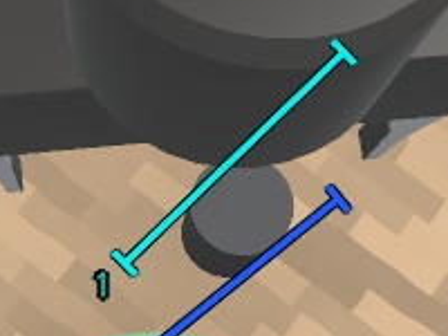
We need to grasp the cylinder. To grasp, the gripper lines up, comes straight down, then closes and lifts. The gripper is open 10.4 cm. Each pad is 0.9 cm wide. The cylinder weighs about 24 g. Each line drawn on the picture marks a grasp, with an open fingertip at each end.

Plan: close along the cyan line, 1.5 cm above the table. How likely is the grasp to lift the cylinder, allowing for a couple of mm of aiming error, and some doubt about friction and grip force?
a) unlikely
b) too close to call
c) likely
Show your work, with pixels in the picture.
Open fingertips: (124, 263) and (343, 52)
Way in: clear.
The fingers overlap it by 1.9 cm from their tips.
They only catch its edge, so the first finger pushes it aside.
Answer: a
